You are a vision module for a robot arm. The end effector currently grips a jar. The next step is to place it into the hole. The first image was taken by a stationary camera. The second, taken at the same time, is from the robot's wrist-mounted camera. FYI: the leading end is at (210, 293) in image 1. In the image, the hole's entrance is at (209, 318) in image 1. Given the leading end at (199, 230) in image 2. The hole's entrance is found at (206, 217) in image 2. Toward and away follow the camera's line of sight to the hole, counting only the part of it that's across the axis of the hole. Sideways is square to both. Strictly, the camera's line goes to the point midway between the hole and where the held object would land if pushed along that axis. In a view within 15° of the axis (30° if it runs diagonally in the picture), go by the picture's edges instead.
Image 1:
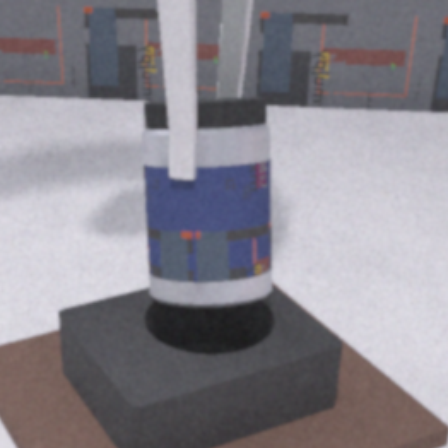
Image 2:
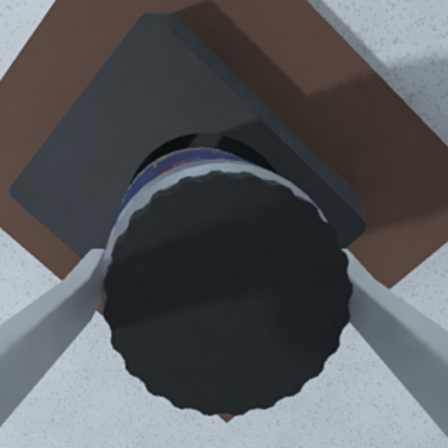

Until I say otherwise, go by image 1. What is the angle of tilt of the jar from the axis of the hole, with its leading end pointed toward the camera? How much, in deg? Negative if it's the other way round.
17

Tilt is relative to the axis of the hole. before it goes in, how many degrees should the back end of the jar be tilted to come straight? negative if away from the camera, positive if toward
+17°

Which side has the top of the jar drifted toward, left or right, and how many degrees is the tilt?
Left, 3°

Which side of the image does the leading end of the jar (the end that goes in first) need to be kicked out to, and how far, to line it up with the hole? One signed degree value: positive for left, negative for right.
3°

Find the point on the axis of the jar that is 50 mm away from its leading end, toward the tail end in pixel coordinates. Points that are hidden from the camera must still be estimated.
(207, 194)

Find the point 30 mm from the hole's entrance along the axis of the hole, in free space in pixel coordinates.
(210, 267)

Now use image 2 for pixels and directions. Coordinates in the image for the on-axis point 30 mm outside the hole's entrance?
(191, 241)

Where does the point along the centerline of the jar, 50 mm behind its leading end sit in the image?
(212, 258)

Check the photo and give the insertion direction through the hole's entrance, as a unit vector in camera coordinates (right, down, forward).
[0.16, -0.38, 0.91]

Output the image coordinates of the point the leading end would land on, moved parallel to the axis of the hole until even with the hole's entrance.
(206, 218)

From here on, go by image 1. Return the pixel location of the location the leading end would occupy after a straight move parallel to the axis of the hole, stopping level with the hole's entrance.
(210, 318)

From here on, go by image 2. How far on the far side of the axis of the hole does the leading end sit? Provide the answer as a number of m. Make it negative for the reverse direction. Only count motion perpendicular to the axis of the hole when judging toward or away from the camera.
0.0004
